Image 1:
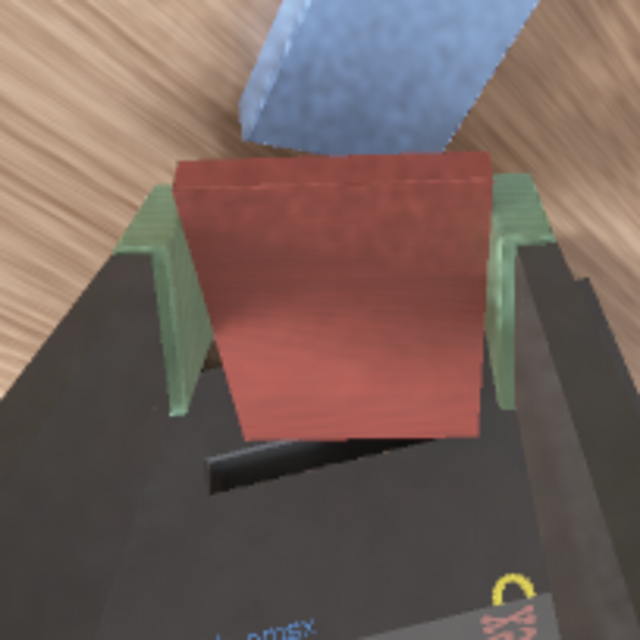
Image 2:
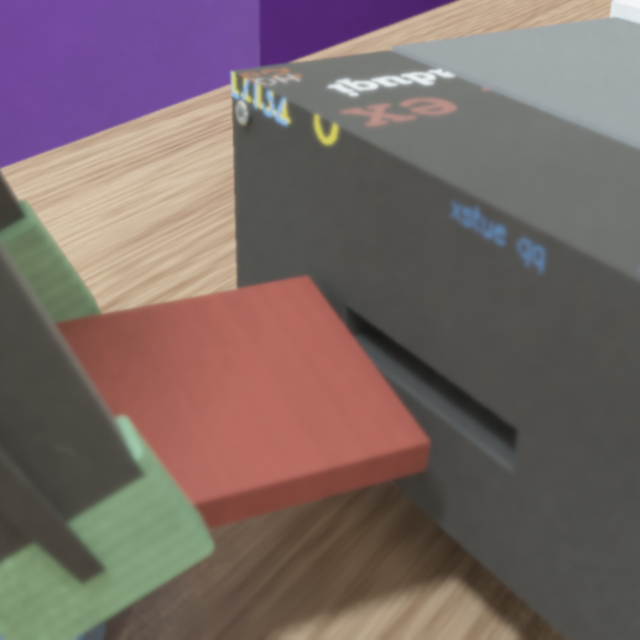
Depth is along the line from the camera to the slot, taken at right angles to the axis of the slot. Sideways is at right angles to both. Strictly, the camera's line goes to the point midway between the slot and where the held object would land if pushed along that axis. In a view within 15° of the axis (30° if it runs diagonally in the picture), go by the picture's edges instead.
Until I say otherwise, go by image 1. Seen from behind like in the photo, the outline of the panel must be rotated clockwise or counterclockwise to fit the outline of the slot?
counterclockwise

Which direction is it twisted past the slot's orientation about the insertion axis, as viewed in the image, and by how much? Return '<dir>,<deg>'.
clockwise,10

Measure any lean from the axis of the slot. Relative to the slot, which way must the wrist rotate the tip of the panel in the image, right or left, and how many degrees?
Right, 6 degrees

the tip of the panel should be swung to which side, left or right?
right

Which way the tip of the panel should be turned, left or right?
It should be turned to the right.

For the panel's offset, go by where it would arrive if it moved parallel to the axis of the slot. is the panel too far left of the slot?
no

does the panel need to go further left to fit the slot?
yes
